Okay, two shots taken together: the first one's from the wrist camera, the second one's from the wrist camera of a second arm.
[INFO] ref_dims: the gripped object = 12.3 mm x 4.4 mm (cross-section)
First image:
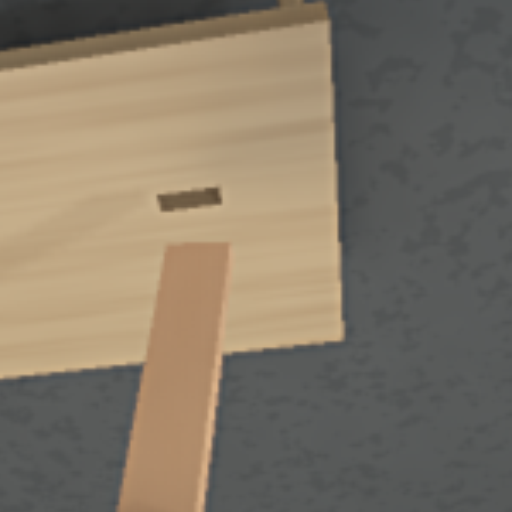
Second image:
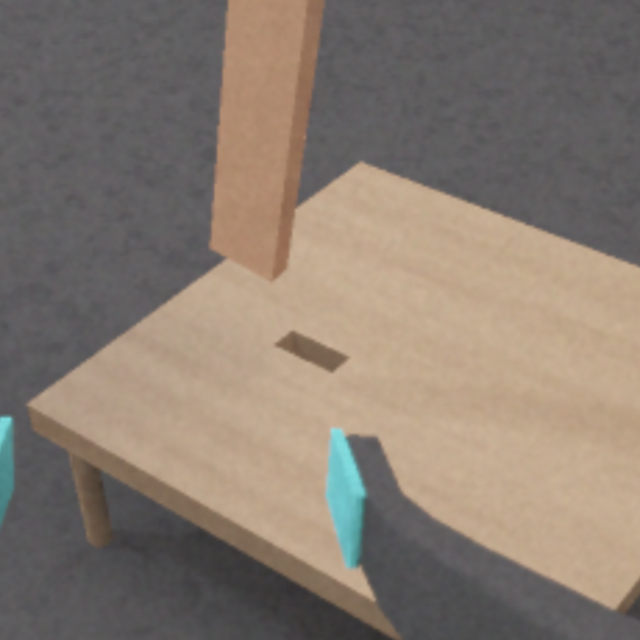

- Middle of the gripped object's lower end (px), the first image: (200,250)
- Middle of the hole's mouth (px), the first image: (189,199)
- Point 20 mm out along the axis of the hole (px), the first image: (194,270)
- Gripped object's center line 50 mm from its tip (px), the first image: (162,494)
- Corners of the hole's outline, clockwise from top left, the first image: (156,194), (219,186), (222,204), (161,212)
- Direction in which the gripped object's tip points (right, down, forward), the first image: [0.16, -0.76, 0.63]
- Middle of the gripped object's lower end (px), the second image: (248,258)
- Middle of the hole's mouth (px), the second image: (311,351)
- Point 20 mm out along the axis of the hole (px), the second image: (309,258)
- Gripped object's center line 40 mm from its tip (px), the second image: (272,30)
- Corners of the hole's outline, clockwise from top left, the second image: (273,345), (292,329), (350,357), (332,373)
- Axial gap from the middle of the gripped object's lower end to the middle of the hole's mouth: 0.026 m
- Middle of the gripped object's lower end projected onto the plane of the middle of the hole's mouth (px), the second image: (256,381)
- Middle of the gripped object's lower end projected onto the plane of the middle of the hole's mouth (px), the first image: (193,155)

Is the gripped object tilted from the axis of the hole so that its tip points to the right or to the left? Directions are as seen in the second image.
Left

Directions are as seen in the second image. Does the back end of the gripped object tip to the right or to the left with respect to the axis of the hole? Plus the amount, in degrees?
Right, 7.8°

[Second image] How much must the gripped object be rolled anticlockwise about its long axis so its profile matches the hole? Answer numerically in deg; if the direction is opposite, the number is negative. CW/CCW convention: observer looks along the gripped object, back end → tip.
-3.5

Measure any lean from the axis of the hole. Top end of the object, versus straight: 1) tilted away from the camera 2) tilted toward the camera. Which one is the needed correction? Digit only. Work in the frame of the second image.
1

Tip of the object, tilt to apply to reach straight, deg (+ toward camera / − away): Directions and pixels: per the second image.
5.9°

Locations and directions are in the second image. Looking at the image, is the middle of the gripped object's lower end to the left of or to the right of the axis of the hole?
Left

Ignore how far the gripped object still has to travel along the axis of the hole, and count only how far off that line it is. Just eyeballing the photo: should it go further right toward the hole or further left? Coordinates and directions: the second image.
It should go further right.

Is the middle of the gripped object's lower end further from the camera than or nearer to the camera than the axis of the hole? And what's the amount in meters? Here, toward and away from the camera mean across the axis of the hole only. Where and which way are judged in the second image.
Nearer, 0.008 m
